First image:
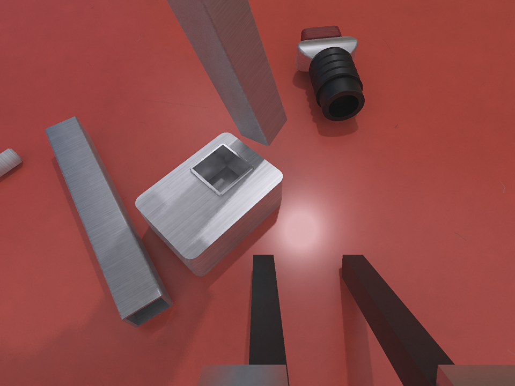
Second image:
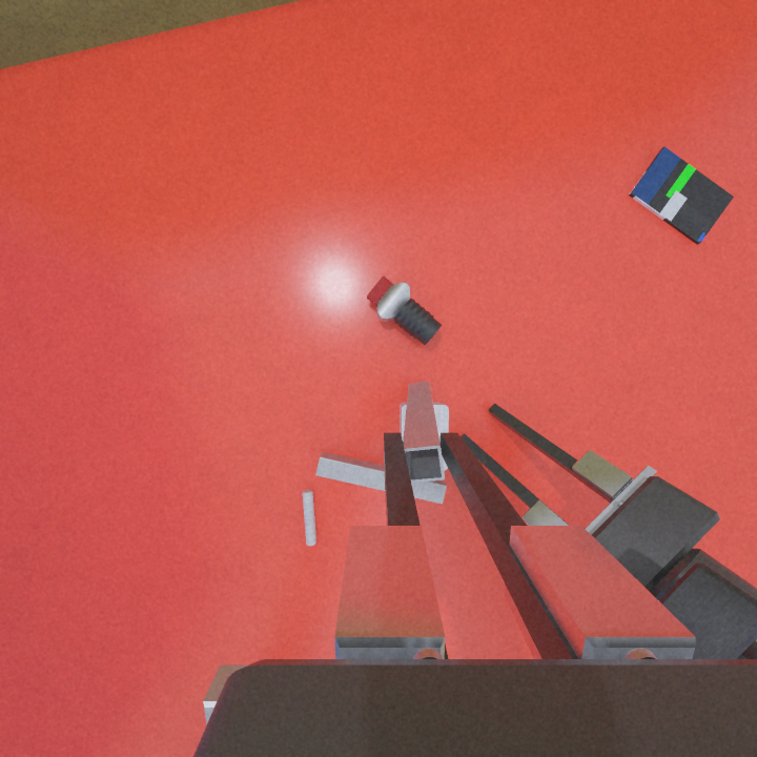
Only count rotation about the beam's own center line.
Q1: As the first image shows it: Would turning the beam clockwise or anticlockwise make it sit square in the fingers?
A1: clockwise
